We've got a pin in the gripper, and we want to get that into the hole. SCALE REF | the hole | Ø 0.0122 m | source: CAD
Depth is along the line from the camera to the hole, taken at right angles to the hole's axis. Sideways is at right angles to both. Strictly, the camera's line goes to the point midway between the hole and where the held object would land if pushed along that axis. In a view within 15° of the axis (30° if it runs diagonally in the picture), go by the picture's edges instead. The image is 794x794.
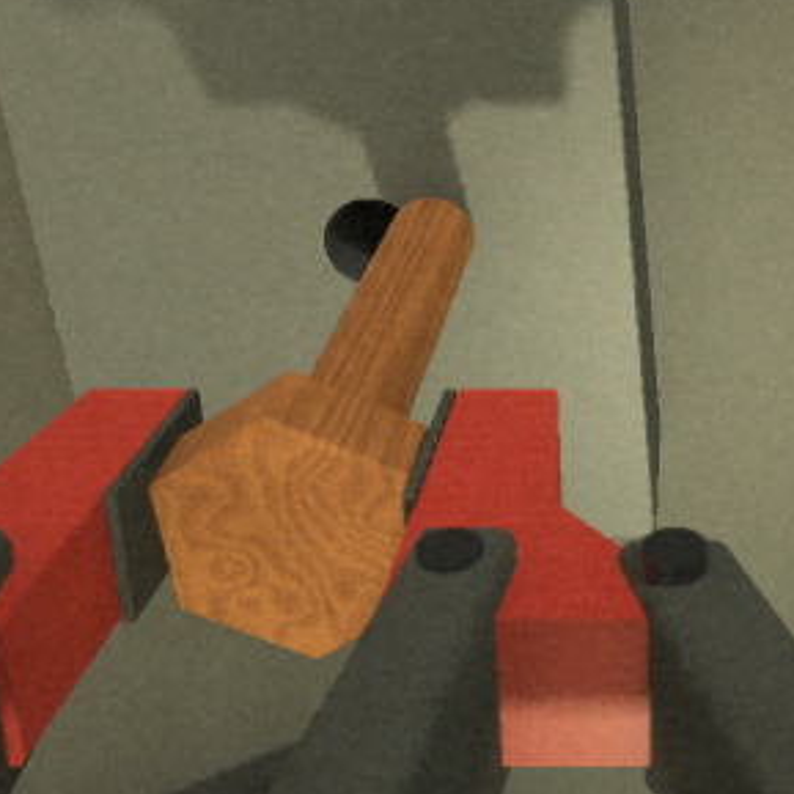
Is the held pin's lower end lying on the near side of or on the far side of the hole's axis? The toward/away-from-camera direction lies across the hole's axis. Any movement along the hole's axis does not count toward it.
Near side
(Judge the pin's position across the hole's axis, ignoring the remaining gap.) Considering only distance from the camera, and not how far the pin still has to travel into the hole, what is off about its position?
It is too close to the camera
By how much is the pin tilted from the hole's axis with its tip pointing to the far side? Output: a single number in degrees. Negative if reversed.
-2
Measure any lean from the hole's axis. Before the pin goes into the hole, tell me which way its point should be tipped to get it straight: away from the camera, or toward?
Away
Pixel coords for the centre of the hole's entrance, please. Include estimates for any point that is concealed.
(371,243)
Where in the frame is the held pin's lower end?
(432,235)
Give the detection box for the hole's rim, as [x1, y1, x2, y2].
[323, 198, 419, 286]
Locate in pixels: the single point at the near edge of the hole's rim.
(392,204)
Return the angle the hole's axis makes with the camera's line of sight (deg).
27
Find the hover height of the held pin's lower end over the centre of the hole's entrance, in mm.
0.4
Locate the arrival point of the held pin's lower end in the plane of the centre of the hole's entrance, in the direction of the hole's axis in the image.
(433,234)
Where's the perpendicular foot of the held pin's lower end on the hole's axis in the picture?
(371,244)
